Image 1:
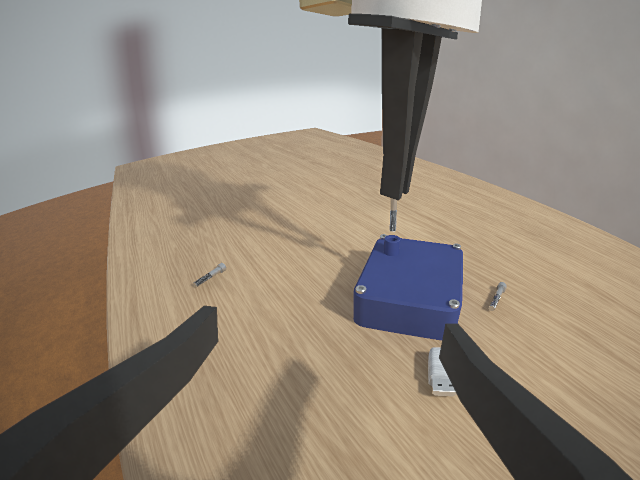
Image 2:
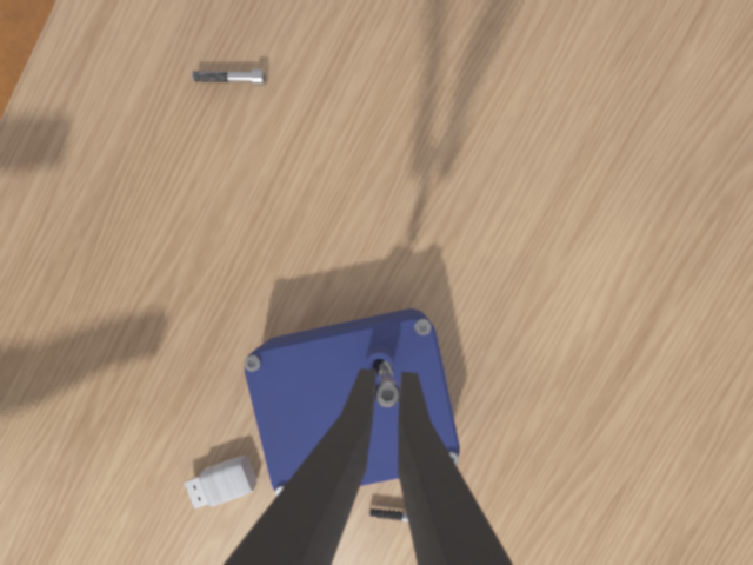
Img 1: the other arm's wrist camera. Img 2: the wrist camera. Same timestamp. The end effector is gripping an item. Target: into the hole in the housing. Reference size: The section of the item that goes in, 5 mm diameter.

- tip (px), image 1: [392, 230]
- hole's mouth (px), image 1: [392, 238]
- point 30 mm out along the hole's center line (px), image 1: [394, 200]
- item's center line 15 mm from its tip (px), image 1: [393, 211]
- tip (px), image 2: [386, 367]
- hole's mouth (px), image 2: [379, 366]
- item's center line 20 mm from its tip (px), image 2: [386, 382]
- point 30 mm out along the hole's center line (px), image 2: [379, 391]
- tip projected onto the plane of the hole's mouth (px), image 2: [385, 363]
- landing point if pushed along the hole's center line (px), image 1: [392, 236]
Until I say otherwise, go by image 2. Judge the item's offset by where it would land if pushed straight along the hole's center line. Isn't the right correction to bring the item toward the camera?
No
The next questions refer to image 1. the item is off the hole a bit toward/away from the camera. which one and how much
away, 2.7 mm
